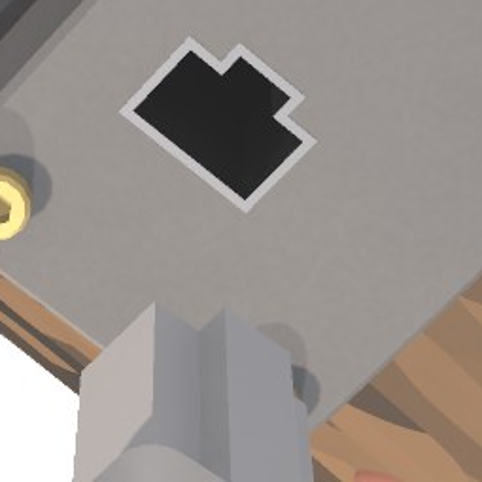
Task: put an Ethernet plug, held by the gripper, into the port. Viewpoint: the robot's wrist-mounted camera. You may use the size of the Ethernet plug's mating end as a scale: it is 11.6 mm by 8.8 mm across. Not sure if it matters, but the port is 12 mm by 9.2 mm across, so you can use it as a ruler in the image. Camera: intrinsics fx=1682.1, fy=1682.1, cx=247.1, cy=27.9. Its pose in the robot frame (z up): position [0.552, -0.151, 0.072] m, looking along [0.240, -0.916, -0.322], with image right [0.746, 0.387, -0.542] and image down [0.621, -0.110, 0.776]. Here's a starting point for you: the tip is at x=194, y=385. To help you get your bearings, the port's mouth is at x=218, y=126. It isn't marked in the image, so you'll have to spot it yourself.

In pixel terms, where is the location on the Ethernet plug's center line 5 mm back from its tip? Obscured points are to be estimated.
x=195, y=443

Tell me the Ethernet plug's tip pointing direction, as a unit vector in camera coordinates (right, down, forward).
[-0.03, -0.46, 0.89]

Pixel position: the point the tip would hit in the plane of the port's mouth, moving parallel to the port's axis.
x=204, y=117

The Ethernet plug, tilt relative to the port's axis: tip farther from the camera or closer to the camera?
closer

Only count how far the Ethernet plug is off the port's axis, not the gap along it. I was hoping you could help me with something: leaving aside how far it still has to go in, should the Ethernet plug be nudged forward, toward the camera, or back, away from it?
back

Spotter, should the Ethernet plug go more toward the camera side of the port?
No

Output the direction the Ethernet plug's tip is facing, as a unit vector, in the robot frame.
[-0.09, -0.78, -0.62]

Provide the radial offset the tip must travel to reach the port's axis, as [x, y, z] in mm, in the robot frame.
[1.3, 0.1, -0.2]

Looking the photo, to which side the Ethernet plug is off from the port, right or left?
Left

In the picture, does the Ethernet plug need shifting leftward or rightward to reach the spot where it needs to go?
It needs shifting rightward.

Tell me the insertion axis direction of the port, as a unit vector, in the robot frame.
[0.00, -0.82, -0.57]

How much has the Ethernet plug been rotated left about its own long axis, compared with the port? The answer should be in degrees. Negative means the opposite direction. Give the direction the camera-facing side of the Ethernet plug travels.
0.3

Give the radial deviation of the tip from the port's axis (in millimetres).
1.4
